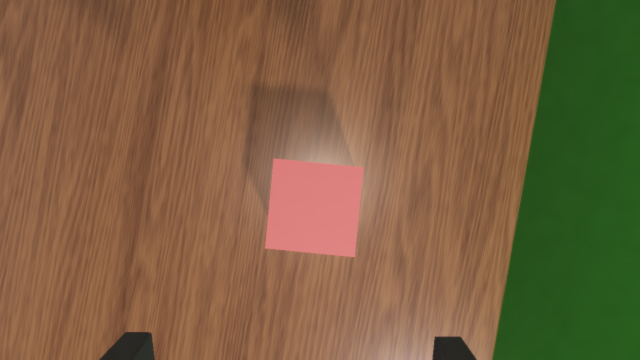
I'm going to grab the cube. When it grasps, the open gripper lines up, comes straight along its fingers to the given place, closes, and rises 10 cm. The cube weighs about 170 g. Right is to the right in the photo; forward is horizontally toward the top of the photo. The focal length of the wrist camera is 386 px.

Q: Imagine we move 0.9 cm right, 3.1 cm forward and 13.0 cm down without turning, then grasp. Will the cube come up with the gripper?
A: Yes.
